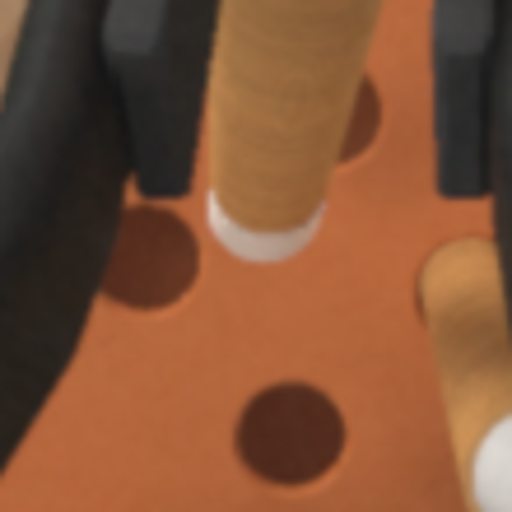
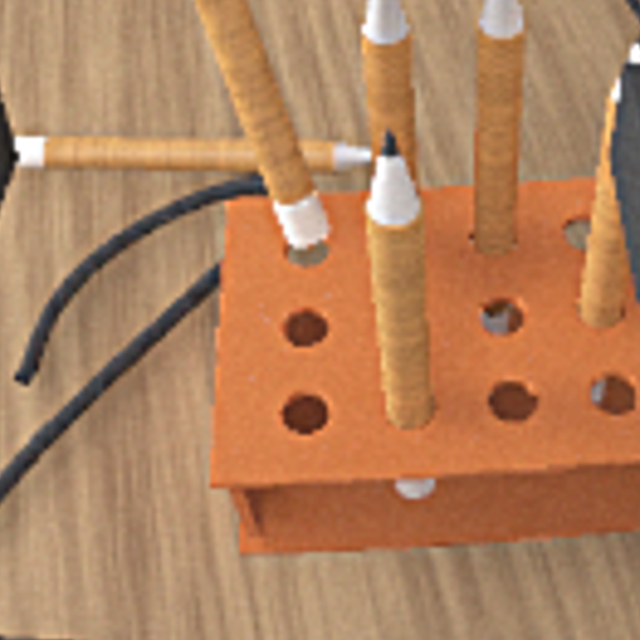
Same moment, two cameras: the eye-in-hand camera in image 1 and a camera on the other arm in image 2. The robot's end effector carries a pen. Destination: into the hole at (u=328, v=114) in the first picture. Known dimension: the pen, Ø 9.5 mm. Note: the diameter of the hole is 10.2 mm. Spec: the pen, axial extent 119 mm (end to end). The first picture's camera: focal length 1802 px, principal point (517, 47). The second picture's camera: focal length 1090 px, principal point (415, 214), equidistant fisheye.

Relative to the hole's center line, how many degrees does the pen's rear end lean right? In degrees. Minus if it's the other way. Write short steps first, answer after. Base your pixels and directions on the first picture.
Leading end at (264, 208)
50 mm back along its center line: (292, 28)
If it were straight, that would be at (220, 313)
The difference has a component of 69.8 px right
At about 17.27 px/mm, that's 69.8 / 17.27 = 4.0 mm
Its rear end leans asin(4.0 / 50) = 5° that way, so its leading end points left
Final answer: 5
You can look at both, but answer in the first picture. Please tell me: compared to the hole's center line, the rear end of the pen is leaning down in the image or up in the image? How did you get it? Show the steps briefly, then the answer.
Leading end at (264, 208)
50 mm back along its center line: (292, 28)
If it were straight, that would be at (220, 313)
The difference has a component of 278.7 px up in the image
At about 17.07 px/mm, that's 278.7 / 17.07 = 16.3 mm
Its rear end leans asin(16.3 / 50) = 19° that way, so its leading end points down in the image
Final answer: Up
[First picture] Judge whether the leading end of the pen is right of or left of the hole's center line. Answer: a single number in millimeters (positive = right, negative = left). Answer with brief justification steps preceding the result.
Leading end at (264, 208), hole at (328, 114)
Gap along the axis ≈ 15.0 mm
Pushed straight in, it lands at (273, 189)
Its miss has a component of 55.3 px left
Scale that way ≈ 10.75 px/mm
Offset = 55.3 / 10.75 = 5.1 mm
Final answer: -5.1
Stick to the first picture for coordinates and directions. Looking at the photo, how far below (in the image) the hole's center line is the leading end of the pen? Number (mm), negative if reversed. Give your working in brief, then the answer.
Leading end at (264, 208), hole at (328, 114)
Gap along the axis ≈ 15.0 mm
Pushed straight in, it lands at (273, 189)
Its miss has a component of 74.9 px down in the image
Scale that way ≈ 10.65 px/mm
Offset = 74.9 / 10.65 = 7.0 mm
Final answer: 7.0
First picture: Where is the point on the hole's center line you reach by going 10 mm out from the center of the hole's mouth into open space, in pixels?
(326, 121)
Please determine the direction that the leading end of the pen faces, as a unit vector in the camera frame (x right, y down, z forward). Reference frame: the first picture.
[-0.16, 0.30, 0.94]
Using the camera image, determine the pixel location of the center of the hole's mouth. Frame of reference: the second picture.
(307, 248)
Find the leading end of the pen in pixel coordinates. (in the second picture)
(309, 236)
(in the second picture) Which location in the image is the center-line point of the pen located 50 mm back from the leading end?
(233, 34)
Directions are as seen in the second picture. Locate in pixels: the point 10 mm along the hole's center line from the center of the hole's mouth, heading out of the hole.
(302, 221)
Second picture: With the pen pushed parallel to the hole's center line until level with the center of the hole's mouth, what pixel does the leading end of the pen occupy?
(317, 277)
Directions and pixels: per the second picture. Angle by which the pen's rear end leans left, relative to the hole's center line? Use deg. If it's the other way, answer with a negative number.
9
